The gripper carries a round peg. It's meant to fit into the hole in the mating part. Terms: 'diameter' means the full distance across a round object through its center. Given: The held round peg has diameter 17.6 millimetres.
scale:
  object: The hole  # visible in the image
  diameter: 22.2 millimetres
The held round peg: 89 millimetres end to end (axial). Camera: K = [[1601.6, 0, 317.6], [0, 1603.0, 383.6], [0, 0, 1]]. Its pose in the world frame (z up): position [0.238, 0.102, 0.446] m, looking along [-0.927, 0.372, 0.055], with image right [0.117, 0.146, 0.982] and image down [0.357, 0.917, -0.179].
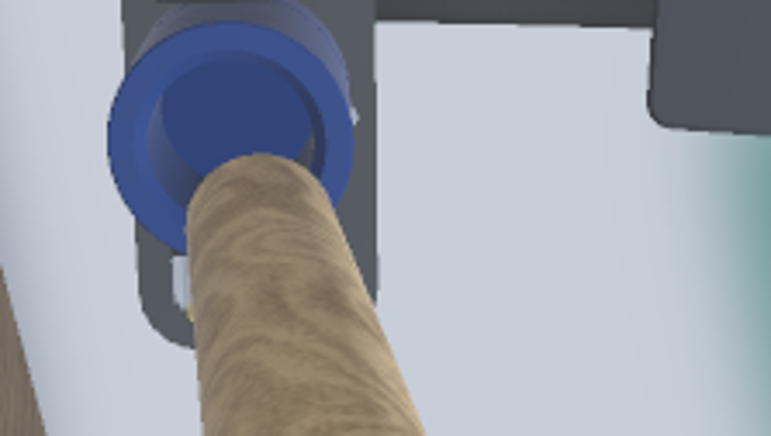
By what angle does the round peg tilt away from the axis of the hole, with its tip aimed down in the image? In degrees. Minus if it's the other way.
1
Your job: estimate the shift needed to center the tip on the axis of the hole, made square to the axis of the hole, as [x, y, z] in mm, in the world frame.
[-0.5, -4.2, -4.0]
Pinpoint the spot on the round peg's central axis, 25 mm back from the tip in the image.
[274, 287]
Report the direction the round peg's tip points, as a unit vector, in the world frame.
[-1.00, 0.00, 0.02]
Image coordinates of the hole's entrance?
[230, 146]
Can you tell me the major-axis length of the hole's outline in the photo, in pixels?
169
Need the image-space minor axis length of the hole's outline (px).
163
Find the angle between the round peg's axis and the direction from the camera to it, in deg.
16
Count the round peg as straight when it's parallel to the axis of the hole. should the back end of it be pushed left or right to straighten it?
left
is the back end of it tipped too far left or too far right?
right
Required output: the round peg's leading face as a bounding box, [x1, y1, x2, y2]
[201, 166, 316, 278]
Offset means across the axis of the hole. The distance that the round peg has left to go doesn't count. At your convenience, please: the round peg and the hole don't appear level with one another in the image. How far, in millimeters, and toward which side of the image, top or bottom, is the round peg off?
Toward the bottom, 3.5 mm
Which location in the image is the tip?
[259, 223]
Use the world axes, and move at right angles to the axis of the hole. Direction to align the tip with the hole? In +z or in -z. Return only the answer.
-z
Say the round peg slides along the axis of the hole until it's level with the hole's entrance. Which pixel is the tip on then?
[265, 172]
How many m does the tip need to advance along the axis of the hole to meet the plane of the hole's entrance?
Hard to tell when looking along the axis: about 0.0100 to 0.0330 m. A side view would help.
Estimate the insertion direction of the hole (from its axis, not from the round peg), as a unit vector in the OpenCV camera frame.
[0.00, -0.38, 0.93]
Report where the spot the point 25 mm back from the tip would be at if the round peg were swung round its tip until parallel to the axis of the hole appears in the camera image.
[251, 290]
